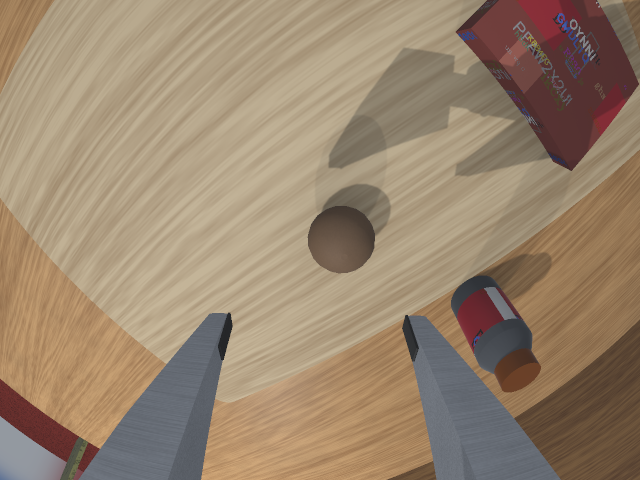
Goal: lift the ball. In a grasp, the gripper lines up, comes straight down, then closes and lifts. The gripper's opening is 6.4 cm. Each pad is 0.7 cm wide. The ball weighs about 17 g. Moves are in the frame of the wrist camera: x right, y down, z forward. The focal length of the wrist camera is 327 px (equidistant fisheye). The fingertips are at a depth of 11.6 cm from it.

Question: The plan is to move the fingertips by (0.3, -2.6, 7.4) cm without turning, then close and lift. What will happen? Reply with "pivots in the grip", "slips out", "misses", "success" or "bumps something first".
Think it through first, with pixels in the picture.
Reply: Open fingertips: (268, 244) and (377, 247)
Their height above the table: 1.5 cm
Way in: clear.
The fingers overlap it by 2.2 cm from their tips.
Width at the pads: 3.6 cm
Once gripped, the pads press on it about 20° from head-on.
Weight: about 17 g
Center of mass: (341, 239), 0.7 cm horizontally from the middle of where it's gripped
The pads can hold that.
Answer: success
